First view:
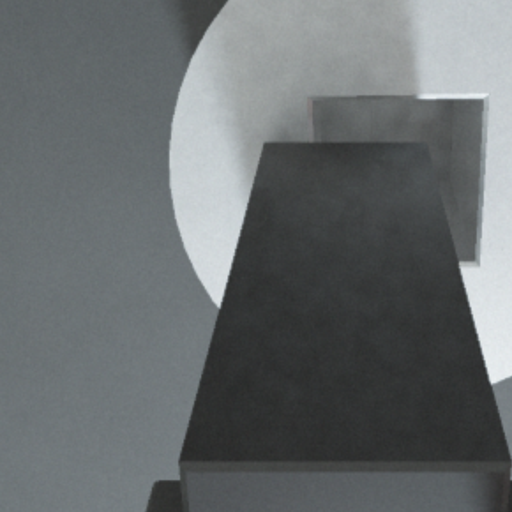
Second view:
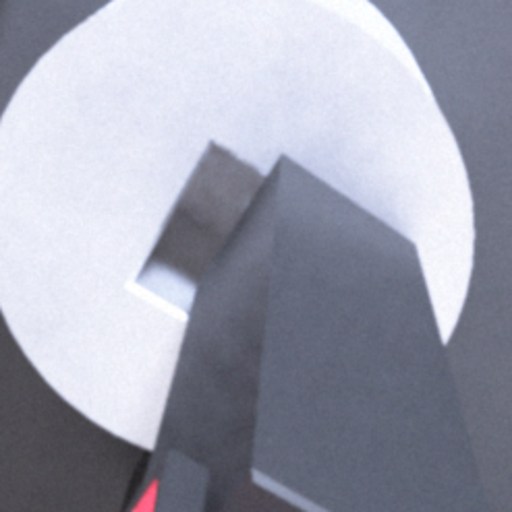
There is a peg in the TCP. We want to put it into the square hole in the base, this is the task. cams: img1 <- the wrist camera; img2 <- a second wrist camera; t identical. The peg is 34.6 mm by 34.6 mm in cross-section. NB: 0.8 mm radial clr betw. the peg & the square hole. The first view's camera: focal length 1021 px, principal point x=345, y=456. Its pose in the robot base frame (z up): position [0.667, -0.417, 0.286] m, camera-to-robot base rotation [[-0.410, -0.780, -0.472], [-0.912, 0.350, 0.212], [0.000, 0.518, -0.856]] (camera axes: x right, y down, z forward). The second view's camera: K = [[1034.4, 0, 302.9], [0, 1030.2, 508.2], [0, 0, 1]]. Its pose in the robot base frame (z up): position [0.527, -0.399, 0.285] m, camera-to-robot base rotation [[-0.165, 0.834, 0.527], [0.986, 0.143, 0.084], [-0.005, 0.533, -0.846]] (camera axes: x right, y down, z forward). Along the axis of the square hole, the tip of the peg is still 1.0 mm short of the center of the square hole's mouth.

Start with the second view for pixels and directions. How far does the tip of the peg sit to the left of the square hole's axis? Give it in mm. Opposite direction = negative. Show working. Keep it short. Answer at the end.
Tip at x=305, y=264, square hole at x=243, y=261
Gap along the axis ≈ 1.0 mm
Pushed straight in, it lands at x=305, y=262
Its miss has a component of 61.6 px to the right
Scale that way ≈ 4.56 px/mm
Offset = 61.6 / 4.56 = 13.5 mm
Answer: -13.5
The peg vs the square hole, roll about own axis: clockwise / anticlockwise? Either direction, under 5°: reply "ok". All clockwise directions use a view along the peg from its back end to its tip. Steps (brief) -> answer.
Across its tip, its midline runs from x=240, y=222 to x=366, y=303
Matched to the square hole, that would run from x=240, y=223 to x=367, y=302
So it's rolled about 1° clockwise
Answer: ok
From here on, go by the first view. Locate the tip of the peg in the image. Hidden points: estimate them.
x=345, y=219
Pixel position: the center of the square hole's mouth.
x=397, y=185
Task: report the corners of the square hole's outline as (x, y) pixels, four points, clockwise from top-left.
x=312, y=101, x=484, y=98, x=475, y=263, x=317, y=265
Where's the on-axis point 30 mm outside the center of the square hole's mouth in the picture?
x=403, y=230
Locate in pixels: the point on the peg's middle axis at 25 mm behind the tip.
x=345, y=259
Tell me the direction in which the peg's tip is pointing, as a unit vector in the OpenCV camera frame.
[0.00, -0.52, 0.86]
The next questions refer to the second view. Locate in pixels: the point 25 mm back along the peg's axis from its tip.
x=304, y=305
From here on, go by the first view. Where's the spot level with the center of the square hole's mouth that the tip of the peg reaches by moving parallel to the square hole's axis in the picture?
x=345, y=218
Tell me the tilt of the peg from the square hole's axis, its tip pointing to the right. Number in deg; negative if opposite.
0
